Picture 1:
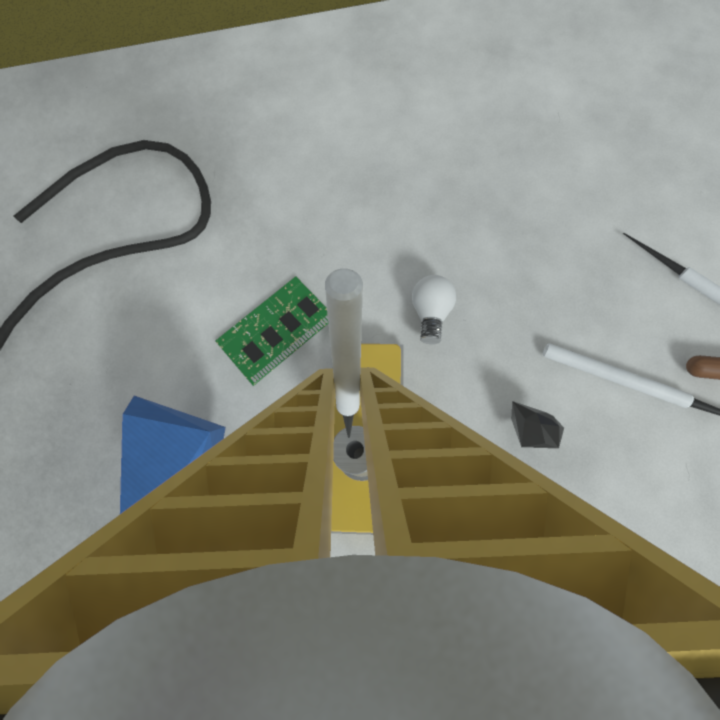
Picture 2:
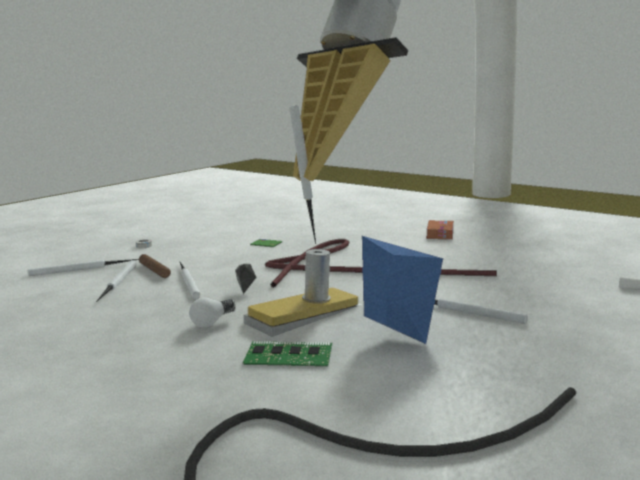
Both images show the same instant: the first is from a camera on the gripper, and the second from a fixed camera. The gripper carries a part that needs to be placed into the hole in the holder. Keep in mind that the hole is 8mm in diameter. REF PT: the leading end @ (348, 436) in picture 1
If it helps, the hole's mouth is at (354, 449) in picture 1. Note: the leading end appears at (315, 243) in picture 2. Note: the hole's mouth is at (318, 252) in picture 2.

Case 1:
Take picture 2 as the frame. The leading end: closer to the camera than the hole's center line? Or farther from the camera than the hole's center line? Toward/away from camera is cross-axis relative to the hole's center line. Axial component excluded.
closer

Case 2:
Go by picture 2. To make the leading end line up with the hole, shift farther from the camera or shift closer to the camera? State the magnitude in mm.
4.6 mm farther

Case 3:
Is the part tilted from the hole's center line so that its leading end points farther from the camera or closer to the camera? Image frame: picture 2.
farther

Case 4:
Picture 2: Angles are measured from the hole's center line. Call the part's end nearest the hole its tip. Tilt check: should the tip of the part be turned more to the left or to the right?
left

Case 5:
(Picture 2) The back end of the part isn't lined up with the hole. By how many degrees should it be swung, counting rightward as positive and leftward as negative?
+11°

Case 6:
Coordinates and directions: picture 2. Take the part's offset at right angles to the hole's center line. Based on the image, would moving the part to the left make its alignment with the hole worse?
Yes

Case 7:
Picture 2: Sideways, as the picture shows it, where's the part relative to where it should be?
Too far left
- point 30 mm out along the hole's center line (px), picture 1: (348, 443)
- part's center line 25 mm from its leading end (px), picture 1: (348, 418)
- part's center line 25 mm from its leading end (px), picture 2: (311, 215)
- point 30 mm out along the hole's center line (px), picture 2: (319, 218)
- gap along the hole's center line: 8.5 mm
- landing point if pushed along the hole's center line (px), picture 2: (315, 253)
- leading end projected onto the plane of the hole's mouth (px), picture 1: (350, 438)

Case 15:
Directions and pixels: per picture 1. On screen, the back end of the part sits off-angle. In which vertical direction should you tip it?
Down

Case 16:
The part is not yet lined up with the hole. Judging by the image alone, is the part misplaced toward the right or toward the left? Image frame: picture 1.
Toward the left

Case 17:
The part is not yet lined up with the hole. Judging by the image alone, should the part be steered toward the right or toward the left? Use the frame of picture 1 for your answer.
Toward the right
